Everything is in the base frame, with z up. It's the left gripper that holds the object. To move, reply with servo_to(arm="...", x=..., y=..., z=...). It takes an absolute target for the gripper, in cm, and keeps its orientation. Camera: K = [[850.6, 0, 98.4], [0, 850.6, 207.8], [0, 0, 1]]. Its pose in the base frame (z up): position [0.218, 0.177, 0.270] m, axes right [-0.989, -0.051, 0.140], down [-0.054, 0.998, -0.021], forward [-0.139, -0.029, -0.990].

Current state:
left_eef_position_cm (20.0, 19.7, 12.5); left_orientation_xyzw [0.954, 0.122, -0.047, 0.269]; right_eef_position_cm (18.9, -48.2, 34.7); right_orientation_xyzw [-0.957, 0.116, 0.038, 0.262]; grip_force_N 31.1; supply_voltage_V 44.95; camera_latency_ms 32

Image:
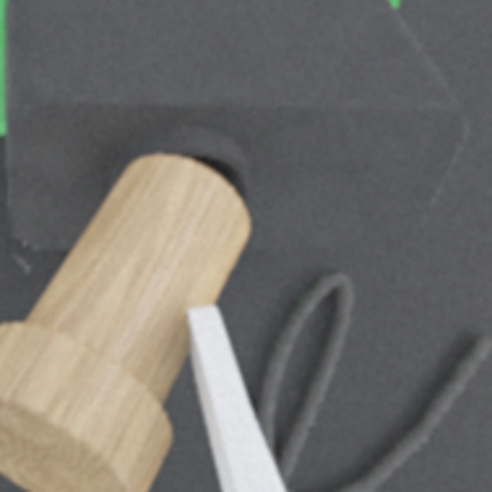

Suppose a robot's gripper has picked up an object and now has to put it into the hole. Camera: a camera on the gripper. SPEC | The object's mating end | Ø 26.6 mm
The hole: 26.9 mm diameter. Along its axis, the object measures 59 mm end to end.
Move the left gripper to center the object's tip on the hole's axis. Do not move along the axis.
servo_to(arm="left", x=19.6, y=20.6, z=11.6)
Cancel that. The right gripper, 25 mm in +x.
servo_to(arm="right", x=21.4, y=-48.2, z=34.7)
